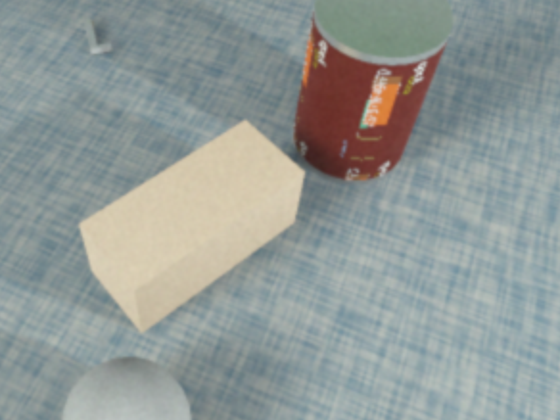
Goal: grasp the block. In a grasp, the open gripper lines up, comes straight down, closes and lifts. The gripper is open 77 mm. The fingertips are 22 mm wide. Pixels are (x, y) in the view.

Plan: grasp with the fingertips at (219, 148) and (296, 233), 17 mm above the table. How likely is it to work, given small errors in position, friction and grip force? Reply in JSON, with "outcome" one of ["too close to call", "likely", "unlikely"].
{"outcome": "likely"}
